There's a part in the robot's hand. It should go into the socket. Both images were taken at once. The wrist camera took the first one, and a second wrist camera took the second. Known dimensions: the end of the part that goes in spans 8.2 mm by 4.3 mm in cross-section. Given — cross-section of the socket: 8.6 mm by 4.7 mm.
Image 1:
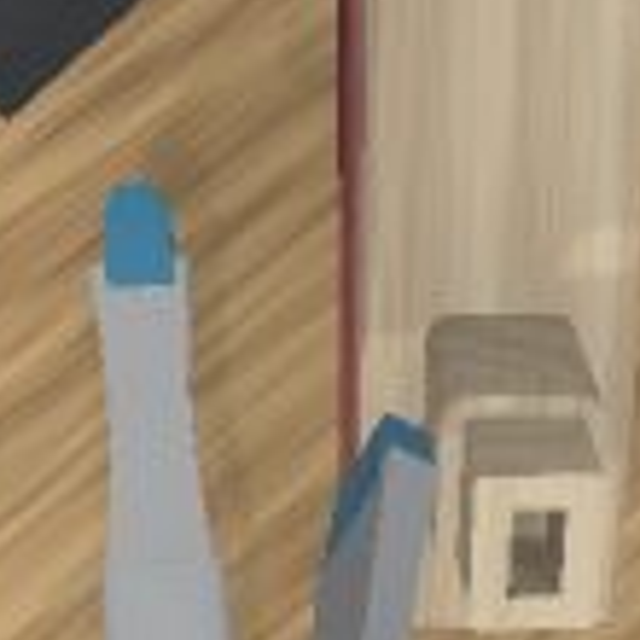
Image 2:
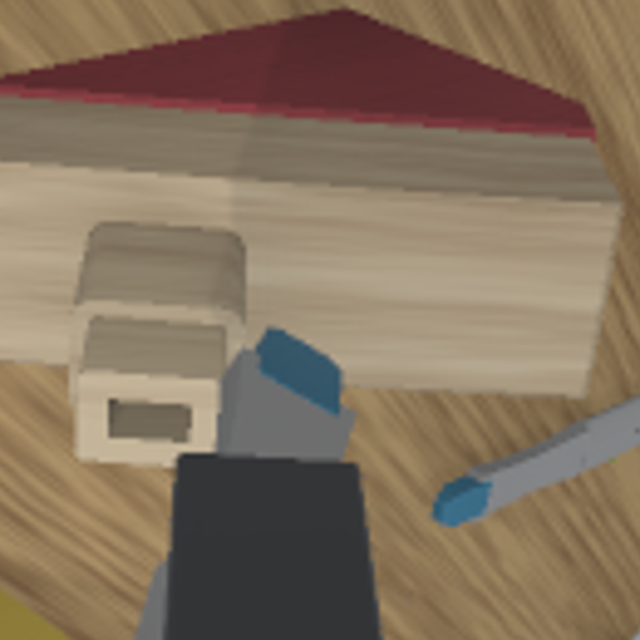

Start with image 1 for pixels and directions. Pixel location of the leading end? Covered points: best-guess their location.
(388, 441)
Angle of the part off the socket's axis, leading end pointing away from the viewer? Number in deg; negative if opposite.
-5
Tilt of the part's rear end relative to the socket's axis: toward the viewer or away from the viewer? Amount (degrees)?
5 deg away
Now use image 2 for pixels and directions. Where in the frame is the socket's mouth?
(149, 421)
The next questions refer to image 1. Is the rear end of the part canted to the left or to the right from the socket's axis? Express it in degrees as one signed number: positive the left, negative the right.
8
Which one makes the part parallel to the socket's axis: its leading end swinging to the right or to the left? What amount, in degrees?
8 deg left
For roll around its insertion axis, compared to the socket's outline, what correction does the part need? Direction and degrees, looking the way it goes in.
Counterclockwise 26°
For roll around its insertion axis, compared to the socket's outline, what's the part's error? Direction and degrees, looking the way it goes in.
Clockwise 26°
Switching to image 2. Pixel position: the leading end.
(296, 351)
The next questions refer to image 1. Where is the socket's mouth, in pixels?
(536, 554)
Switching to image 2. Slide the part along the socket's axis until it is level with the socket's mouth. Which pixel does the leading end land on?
(294, 320)
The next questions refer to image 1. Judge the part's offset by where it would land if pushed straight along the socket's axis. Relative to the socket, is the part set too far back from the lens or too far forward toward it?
Too far forward toward the lens, 16.2 mm.
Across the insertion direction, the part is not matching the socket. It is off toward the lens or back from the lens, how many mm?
Toward the lens, 16.2 mm.
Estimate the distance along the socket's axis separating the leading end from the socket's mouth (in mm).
6.3
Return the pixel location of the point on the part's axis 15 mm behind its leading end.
(373, 551)
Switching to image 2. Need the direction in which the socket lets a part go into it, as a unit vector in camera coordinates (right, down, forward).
[0.00, -0.33, 0.94]
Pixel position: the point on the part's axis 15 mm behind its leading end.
(284, 418)
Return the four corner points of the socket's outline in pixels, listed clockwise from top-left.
(109, 399), (192, 405), (189, 443), (107, 436)
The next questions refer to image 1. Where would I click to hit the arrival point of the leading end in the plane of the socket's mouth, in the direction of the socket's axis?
(384, 407)
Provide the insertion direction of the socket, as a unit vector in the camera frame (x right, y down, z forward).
[0.00, -0.33, 0.94]
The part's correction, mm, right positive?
10.2 mm
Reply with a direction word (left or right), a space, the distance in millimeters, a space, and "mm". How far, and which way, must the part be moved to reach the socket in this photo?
right 10.2 mm
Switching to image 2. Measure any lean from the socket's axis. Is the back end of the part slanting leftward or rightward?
It slants leftward.
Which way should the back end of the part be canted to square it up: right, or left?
It should be canted right.
